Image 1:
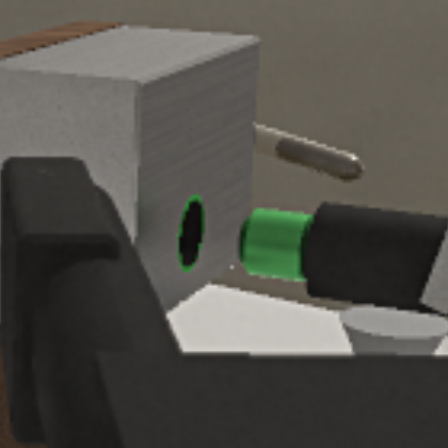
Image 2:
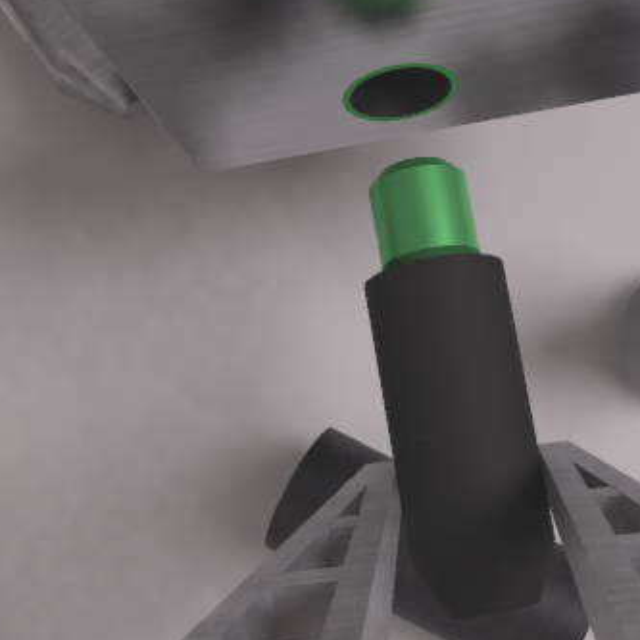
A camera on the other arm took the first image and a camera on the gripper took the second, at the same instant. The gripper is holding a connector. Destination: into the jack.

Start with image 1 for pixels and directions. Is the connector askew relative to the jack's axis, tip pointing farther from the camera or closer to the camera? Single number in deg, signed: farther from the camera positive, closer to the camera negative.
0

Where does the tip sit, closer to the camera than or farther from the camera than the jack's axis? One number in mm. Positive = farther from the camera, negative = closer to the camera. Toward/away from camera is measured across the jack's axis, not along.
0.0
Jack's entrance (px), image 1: (191, 233)
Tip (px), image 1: (245, 240)
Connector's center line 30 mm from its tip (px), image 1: (406, 261)
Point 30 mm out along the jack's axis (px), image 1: (347, 254)
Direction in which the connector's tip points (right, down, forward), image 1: [-0.88, -0.12, 0.46]
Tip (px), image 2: (414, 171)
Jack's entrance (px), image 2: (400, 93)
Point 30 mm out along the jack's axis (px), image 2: (441, 317)
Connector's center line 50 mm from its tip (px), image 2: (485, 561)
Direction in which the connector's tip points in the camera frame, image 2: [-0.17, -0.98, 0.12]
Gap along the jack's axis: 10.7 mm
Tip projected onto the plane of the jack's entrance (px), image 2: (400, 93)
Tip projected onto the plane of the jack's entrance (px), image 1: (191, 232)
